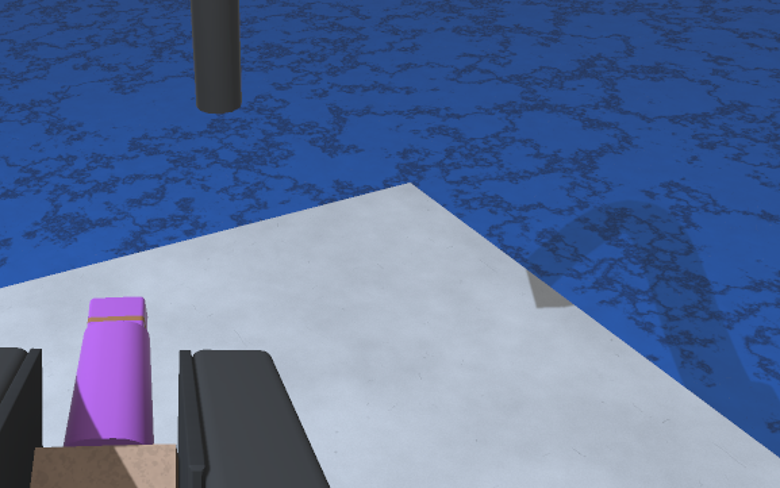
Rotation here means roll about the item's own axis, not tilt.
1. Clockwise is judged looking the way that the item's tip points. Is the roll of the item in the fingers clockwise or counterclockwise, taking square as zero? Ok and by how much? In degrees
counterclockwise, 5.6°
